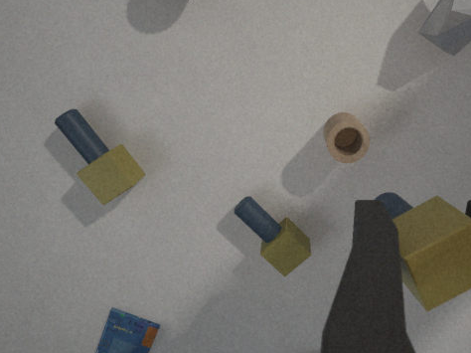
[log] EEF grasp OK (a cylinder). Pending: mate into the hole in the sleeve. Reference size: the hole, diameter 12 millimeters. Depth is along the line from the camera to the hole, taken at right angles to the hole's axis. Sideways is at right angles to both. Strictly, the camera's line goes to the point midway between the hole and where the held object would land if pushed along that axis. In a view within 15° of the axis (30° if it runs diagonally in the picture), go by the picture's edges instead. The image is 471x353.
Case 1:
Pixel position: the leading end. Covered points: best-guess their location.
(385, 207)
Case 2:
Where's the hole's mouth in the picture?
(348, 142)
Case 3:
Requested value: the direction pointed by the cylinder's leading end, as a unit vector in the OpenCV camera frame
[-0.18, -0.42, 0.89]
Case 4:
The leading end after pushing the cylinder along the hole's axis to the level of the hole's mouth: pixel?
(361, 166)
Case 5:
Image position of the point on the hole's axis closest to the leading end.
(368, 176)
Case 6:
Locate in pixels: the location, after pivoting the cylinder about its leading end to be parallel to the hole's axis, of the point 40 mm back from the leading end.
(419, 266)
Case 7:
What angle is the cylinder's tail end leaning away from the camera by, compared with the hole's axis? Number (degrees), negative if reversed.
6
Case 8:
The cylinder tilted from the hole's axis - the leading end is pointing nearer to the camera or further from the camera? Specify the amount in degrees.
Nearer, 6°
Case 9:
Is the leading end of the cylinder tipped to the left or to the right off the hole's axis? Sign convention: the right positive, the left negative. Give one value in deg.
-8
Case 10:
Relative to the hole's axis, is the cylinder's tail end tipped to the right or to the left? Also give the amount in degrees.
Right, 8°
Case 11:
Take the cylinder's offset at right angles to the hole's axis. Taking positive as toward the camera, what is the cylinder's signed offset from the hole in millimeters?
-12.5 mm
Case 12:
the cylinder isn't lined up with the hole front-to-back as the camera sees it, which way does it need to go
forward, toward the camera
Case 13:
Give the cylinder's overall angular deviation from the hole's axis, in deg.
10°
